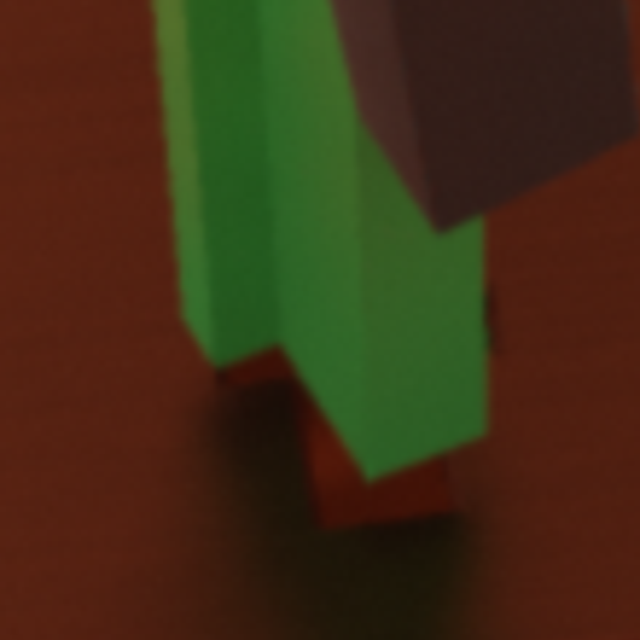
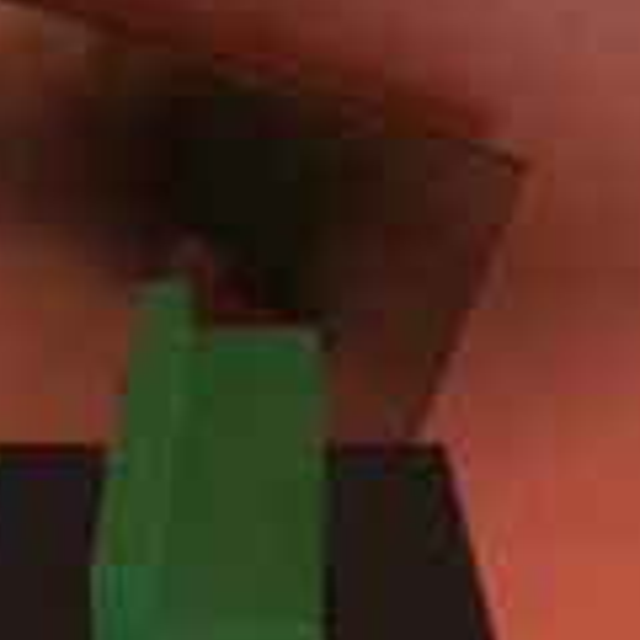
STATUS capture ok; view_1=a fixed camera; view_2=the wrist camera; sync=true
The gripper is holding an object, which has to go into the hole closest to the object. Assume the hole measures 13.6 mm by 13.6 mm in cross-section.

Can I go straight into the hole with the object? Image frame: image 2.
Not yet. Twist the object 18° clockwise, as seen from its rear end. Then push it straight in.
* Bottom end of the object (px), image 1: (365, 362)
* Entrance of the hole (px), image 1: (369, 405)
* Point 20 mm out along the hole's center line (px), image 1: (355, 122)
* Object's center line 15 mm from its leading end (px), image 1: (357, 148)
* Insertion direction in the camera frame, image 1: [0.02, 0.56, 0.83]
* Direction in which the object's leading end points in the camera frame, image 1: [0.02, 0.56, 0.83]
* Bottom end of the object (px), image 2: (231, 365)
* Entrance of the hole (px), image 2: (233, 346)
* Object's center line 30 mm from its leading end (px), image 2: (216, 558)
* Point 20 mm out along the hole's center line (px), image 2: (224, 465)
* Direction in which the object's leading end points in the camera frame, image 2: [0.04, -0.41, 0.91]
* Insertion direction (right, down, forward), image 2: [0.04, -0.42, 0.91]
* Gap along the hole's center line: 3.3 mm
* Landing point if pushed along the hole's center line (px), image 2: (233, 347)
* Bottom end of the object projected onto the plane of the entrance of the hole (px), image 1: (367, 406)
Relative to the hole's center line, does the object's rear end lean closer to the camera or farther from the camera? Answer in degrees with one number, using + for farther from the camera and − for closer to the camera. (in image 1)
0
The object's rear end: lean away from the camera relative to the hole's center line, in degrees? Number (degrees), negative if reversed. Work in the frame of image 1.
0
